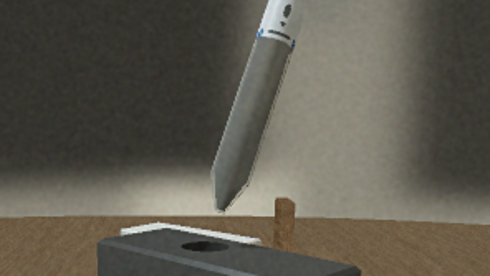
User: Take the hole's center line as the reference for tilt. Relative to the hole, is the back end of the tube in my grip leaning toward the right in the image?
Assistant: Yes

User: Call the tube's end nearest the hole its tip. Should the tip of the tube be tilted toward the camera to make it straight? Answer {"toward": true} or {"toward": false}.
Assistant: {"toward": false}

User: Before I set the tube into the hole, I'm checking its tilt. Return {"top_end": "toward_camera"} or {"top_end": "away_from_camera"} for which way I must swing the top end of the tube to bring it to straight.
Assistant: {"top_end": "toward_camera"}

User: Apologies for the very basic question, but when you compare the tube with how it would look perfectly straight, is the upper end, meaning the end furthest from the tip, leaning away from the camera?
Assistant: Yes

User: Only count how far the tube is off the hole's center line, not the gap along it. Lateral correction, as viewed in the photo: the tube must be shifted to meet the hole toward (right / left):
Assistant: Left

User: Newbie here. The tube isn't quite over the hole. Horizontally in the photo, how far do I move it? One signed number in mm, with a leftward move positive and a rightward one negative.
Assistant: +3 mm

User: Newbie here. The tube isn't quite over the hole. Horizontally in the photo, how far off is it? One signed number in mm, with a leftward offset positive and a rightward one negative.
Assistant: -3 mm
